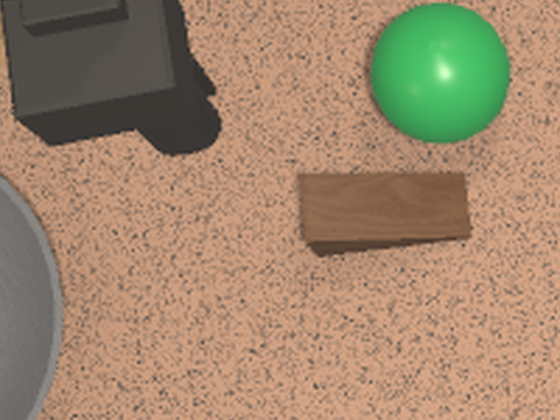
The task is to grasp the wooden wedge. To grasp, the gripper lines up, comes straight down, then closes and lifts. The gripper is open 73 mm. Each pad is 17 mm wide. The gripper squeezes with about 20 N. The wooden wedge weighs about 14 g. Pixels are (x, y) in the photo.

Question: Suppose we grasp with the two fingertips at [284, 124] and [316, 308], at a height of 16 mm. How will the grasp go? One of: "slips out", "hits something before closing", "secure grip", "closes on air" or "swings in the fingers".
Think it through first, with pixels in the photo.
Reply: Way in: clear.
The fingers overlap it by 9 mm from their tips.
Width at the pads: 26 mm
Once gripped, the pads press on it head-on.
Weight: about 14 g
Center of mass: [368, 212], 21 mm horizontally from the middle of where it's gripped
The pads can hold that.
Answer: secure grip
